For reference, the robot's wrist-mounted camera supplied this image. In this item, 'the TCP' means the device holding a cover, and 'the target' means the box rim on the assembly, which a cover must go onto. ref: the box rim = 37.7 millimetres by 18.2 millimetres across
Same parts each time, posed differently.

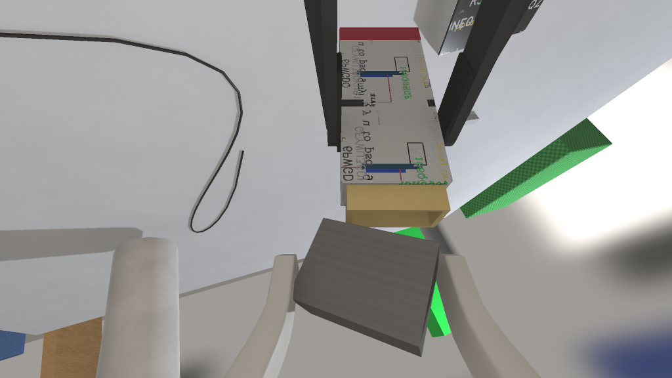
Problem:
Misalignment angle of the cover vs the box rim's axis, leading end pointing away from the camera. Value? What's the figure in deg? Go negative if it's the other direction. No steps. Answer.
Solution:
8.4
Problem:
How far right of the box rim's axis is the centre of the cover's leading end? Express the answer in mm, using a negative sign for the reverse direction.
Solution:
-6.0
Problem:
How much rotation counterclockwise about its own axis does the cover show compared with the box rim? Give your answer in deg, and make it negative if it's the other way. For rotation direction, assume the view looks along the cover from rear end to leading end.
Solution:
17.4
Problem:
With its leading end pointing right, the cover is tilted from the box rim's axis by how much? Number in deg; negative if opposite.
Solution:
19.9
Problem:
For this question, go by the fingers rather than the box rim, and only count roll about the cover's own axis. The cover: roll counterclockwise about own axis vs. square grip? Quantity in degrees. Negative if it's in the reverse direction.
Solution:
16.6

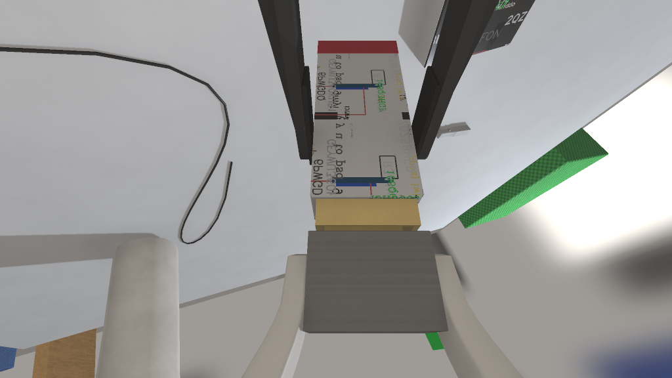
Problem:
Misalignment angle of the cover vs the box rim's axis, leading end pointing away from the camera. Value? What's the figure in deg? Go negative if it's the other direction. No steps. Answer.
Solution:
0.0
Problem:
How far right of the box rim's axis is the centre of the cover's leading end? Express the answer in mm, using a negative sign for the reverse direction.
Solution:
0.0
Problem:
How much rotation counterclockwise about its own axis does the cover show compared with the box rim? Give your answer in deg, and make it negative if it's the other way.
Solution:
0.0
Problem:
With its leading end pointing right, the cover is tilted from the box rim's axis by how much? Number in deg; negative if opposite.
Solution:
0.0
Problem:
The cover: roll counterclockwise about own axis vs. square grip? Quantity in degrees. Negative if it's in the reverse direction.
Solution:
0.0

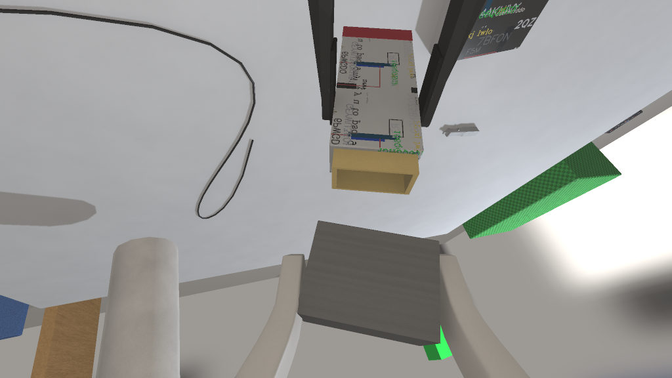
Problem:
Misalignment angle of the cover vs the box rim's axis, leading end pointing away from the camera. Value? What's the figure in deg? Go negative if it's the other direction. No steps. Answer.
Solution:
1.8
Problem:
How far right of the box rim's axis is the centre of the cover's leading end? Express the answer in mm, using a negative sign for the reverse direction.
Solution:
0.8
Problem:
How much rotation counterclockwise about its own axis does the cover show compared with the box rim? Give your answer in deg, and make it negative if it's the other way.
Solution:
1.5
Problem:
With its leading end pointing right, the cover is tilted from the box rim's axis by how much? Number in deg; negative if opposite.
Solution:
5.9
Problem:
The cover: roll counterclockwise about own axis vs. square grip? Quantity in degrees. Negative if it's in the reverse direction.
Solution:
0.4

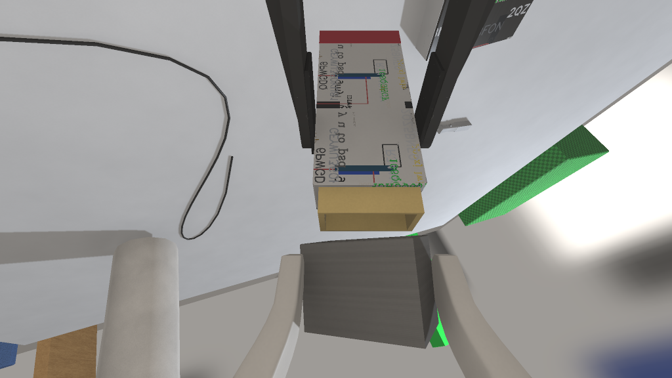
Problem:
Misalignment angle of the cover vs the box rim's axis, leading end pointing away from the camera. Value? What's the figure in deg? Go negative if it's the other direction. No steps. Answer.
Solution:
-20.4
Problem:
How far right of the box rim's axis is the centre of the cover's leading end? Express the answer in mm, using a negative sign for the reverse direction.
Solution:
-2.1
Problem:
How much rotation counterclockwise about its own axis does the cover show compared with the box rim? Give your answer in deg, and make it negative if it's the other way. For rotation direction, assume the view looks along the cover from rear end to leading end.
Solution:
30.5
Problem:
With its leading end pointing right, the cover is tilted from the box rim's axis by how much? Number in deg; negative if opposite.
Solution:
-1.8
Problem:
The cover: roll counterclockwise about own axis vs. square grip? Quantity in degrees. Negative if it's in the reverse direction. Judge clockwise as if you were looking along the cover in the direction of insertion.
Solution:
29.7
